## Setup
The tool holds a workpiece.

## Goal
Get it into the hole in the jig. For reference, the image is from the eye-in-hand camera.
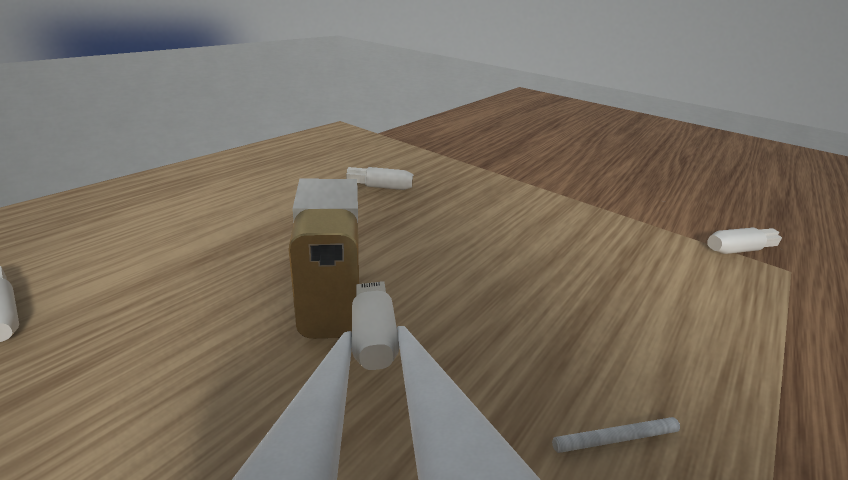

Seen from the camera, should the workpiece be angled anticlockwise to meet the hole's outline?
No

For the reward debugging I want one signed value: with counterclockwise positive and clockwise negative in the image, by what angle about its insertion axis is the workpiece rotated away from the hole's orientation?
6°

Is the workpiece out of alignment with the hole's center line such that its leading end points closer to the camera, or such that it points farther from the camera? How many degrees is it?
farther, 12°

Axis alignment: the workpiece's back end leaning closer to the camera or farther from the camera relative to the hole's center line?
closer

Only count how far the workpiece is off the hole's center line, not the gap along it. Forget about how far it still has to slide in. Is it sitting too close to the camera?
No

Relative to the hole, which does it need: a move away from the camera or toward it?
toward

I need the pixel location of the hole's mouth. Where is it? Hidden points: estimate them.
[326, 252]

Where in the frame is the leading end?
[371, 289]

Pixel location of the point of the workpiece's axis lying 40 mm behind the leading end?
[375, 340]

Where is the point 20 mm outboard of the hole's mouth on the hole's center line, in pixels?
[324, 282]

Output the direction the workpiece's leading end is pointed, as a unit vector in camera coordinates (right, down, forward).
[-0.14, -0.33, 0.93]

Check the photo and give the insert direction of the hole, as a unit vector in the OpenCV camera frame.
[-0.14, -0.52, 0.84]

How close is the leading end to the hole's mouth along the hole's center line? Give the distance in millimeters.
2 mm

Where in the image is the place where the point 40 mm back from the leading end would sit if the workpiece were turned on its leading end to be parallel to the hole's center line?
[375, 360]

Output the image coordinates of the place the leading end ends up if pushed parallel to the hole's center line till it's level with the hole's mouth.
[371, 286]
